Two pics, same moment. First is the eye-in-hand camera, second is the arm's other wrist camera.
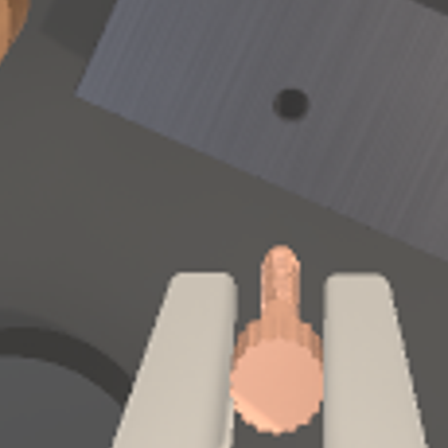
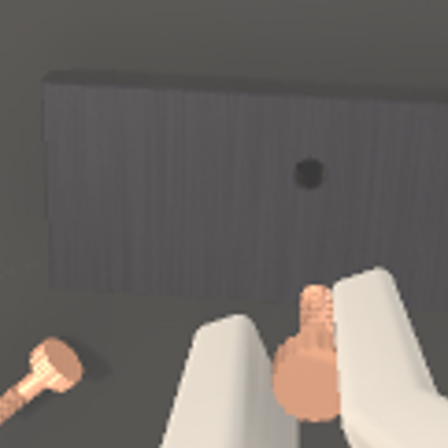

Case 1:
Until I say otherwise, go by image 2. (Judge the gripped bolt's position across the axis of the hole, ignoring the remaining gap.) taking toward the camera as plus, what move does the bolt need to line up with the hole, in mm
+1.8 mm
